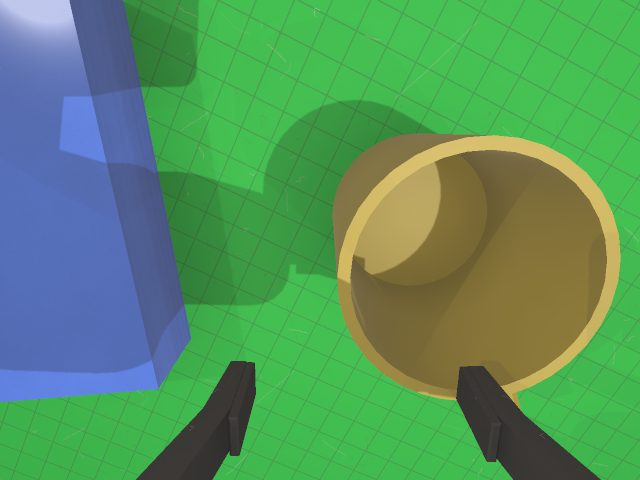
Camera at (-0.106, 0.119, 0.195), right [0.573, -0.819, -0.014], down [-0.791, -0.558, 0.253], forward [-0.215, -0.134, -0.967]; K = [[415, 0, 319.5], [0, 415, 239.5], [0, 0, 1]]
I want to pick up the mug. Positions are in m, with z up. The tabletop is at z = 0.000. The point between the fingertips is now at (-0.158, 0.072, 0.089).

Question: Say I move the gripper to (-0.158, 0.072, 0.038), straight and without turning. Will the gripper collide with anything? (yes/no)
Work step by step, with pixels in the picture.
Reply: Path of the gripper's tip: (356, 380) to (347, 307)
Height above the table: 0.089 m to 0.038 m
After 0.001 m, a finger hits the mug at (456, 395).
Answer: yes

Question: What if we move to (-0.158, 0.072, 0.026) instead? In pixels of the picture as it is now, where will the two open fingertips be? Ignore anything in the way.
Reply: (279, 294) and (412, 297)

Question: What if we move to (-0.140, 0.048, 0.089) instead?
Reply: (359, 377) and (562, 382)
